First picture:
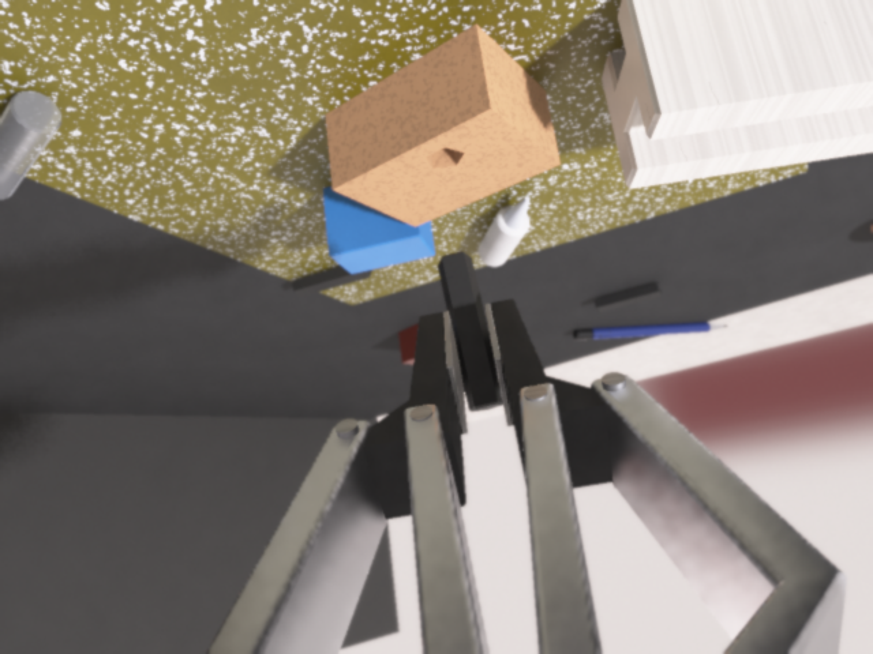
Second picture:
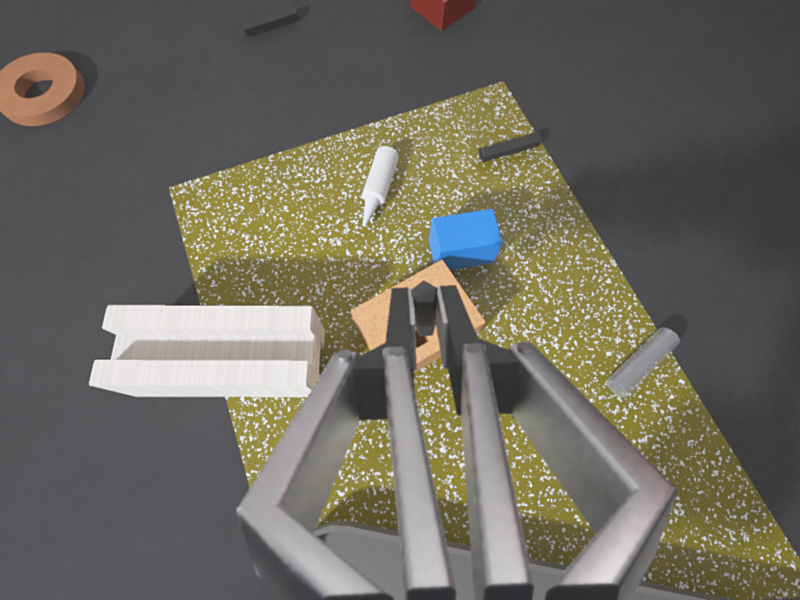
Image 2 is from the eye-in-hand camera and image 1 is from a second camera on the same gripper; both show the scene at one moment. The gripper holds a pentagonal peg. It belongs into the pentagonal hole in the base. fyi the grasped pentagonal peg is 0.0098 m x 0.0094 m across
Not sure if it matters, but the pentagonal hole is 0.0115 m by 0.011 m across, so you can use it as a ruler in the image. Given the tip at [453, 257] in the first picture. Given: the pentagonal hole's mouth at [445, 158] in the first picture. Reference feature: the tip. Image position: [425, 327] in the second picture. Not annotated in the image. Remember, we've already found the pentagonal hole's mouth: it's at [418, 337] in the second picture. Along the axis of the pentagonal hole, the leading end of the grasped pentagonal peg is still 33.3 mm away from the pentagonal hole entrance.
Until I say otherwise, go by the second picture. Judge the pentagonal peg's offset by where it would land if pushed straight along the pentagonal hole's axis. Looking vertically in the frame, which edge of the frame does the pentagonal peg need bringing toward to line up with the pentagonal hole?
The top edge
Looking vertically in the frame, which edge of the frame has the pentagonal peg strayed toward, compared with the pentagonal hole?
The bottom edge
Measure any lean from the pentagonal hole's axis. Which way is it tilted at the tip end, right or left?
right
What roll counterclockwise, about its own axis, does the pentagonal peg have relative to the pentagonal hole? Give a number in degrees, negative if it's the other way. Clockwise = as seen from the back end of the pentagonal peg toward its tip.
-29
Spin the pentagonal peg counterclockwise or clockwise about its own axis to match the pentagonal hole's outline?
Counterclockwise
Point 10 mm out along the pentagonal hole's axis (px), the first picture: [449, 188]
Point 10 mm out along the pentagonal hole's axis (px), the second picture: [419, 331]
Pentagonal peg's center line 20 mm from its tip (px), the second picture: [425, 312]
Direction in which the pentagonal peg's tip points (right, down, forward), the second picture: [0.06, 0.35, 0.93]
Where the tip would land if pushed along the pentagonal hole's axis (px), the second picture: [421, 345]
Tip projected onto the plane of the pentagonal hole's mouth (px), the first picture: [438, 151]
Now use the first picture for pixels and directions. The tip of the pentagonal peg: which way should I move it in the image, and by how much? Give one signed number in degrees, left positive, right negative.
-4°
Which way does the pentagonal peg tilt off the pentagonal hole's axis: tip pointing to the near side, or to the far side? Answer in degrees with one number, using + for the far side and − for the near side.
-1
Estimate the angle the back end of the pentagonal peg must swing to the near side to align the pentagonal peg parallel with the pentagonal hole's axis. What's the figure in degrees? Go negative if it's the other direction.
1
